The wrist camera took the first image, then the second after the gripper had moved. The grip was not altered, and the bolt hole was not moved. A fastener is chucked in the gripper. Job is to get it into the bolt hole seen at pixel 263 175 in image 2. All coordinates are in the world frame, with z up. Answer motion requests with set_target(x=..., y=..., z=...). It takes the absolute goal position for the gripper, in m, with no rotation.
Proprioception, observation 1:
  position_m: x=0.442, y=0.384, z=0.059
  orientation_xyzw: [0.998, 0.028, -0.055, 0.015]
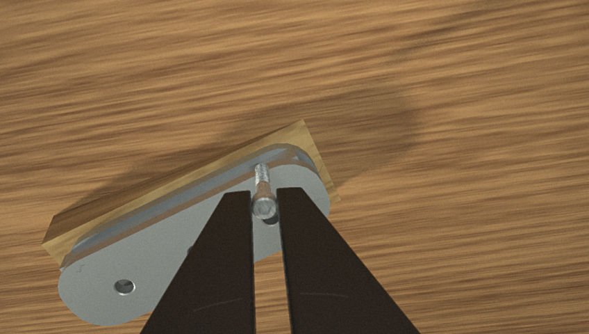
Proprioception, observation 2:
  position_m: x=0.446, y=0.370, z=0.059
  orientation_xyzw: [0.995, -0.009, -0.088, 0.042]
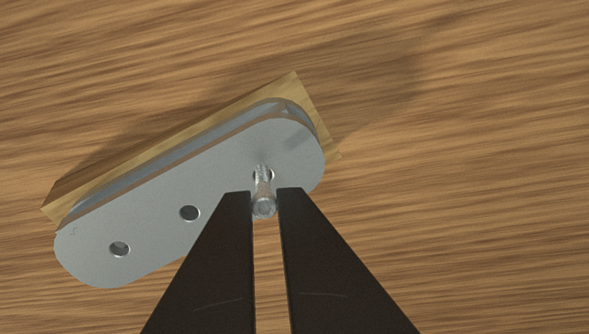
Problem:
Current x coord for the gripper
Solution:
0.446 m

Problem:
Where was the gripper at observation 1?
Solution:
x=0.442, y=0.384, z=0.059

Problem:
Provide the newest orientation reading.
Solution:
[0.995, -0.009, -0.088, 0.042]
